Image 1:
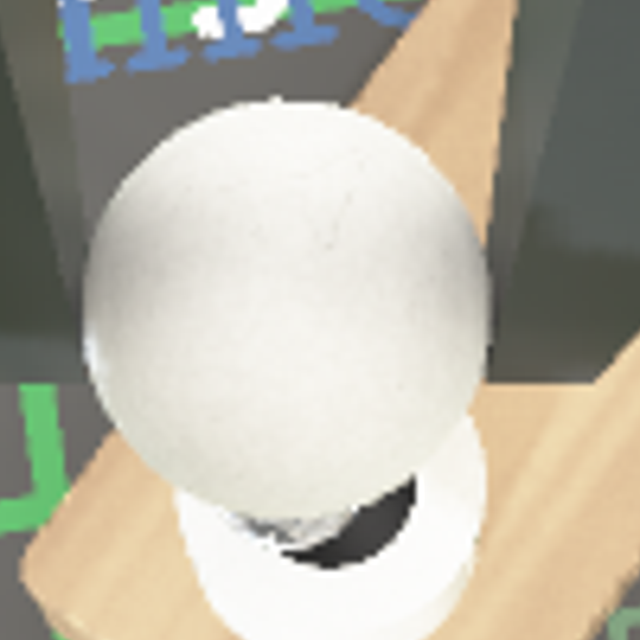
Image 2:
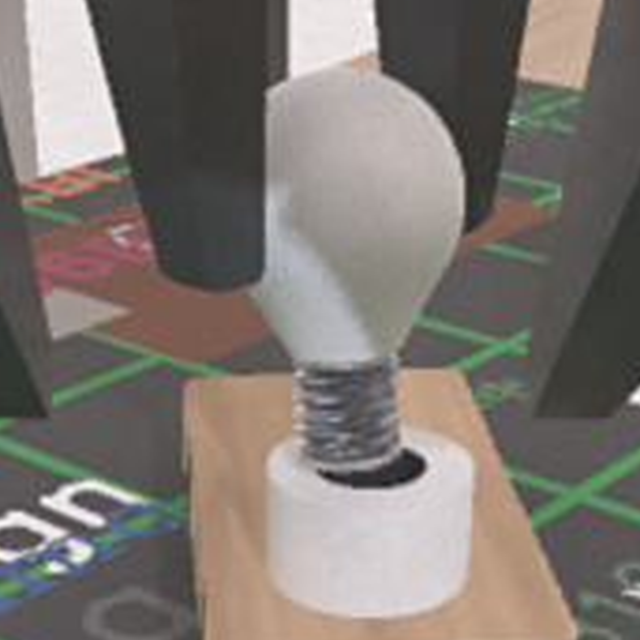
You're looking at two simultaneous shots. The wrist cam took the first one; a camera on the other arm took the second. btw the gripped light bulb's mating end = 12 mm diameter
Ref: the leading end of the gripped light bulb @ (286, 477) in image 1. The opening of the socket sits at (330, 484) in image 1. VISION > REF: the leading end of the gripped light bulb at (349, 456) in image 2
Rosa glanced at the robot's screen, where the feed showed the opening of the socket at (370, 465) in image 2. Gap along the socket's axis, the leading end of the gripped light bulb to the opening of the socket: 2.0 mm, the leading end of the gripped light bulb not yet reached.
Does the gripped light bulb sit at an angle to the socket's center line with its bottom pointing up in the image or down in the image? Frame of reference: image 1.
Down
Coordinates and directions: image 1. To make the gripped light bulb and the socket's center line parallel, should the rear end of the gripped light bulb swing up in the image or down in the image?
Down
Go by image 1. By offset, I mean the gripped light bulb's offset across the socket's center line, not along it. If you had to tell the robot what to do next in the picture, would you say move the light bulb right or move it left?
I'd say move it right.
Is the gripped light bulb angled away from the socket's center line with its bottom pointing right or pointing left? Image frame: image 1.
Left
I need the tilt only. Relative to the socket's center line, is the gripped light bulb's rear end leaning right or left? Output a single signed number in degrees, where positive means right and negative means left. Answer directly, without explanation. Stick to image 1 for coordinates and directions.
2
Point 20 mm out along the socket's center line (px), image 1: (323, 406)
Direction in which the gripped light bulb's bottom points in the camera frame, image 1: [0.00, 0.24, 0.97]
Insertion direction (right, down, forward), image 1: [0.04, 0.12, 0.99]
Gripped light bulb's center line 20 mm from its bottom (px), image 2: (341, 273)
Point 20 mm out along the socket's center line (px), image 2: (374, 291)
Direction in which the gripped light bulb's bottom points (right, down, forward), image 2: [0.06, 0.89, 0.44]
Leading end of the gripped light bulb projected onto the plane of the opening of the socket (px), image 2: (349, 473)
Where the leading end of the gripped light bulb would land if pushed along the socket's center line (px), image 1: (287, 484)
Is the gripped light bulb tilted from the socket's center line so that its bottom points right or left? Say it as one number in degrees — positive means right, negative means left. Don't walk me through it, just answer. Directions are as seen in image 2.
3
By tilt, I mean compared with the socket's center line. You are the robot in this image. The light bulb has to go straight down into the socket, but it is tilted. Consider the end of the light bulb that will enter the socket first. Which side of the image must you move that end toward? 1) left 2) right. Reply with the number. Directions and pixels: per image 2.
1
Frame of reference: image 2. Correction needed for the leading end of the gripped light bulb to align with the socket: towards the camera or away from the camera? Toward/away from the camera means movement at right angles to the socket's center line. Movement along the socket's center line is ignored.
Away
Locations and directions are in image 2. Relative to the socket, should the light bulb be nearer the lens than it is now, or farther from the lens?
Farther
